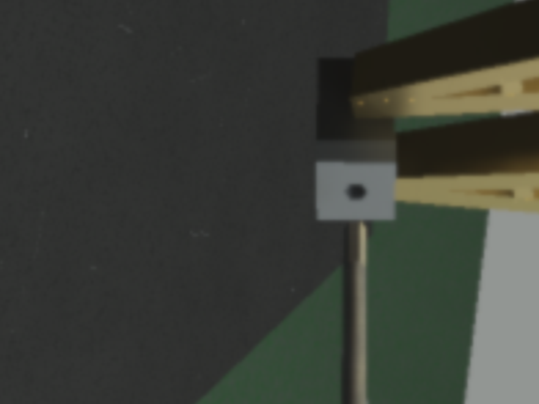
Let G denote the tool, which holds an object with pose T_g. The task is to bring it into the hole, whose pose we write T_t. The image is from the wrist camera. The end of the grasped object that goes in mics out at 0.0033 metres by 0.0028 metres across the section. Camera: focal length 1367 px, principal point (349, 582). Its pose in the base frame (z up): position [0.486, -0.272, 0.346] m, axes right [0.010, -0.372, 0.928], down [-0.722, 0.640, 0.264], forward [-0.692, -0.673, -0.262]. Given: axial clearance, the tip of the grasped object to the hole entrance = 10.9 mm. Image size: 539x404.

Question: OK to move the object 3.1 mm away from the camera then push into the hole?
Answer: No. Tilt the object's rear end 9° away from the camera, pivoting on its tip. Then make that move, and push it straight in.
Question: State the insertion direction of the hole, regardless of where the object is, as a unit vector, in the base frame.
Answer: [0.25, -0.90, -0.36]
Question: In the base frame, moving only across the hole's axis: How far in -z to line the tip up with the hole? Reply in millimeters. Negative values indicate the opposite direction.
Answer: +0.1
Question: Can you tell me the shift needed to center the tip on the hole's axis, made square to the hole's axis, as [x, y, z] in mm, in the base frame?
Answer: [-3.0, -0.8, -0.1]
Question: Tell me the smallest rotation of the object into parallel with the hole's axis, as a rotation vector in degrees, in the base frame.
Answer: [0, -3, 8]
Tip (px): (354, 228)
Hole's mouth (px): (355, 192)
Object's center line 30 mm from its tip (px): (353, 364)
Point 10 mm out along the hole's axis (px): (355, 239)
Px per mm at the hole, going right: 6.6
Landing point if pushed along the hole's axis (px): (354, 176)
